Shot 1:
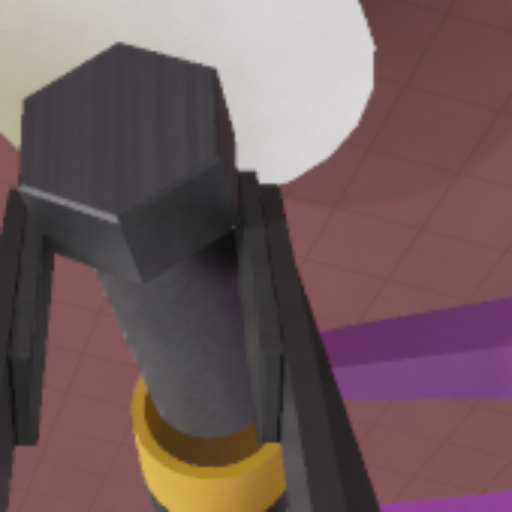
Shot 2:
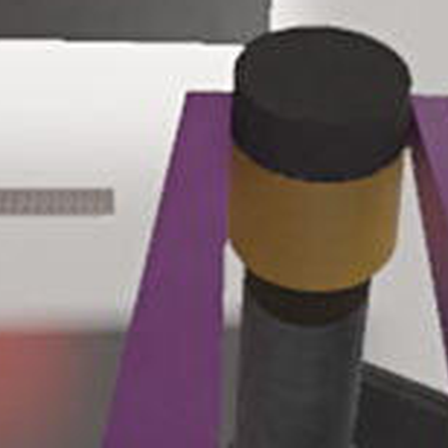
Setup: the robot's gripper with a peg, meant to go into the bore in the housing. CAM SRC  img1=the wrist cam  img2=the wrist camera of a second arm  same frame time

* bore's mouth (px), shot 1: [212, 405]
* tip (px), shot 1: [213, 380]
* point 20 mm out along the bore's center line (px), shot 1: [204, 333]
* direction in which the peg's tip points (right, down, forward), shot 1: [0.23, 0.56, 0.80]
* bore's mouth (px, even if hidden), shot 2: [311, 225]
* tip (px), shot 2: [307, 269]
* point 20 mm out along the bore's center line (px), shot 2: [303, 346]
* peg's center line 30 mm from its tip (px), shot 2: [294, 419]
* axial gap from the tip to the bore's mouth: 6.7 mm
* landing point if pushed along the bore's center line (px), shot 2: [310, 228]
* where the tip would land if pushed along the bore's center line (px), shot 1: [215, 403]
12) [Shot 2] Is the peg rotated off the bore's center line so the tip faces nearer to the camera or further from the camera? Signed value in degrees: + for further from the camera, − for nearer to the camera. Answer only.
-8
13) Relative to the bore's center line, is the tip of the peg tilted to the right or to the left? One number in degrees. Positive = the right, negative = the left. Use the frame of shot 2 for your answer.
1
